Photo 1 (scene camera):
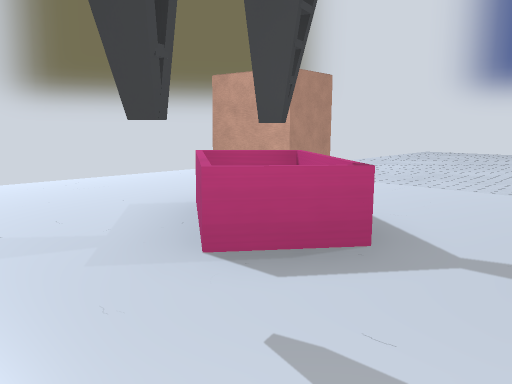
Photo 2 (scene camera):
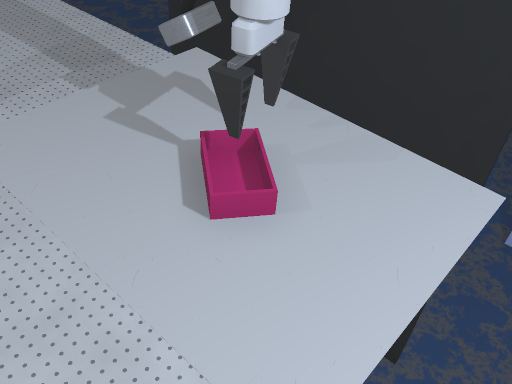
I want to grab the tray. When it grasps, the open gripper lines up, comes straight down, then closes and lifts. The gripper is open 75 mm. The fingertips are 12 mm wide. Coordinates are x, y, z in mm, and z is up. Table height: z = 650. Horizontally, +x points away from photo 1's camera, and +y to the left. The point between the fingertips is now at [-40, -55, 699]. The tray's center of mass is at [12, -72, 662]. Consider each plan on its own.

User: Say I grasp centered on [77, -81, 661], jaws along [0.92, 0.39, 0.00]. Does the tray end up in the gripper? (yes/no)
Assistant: no

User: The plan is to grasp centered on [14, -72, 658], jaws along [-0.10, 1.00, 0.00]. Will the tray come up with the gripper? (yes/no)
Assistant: yes

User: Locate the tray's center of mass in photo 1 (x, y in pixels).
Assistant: [264, 196]
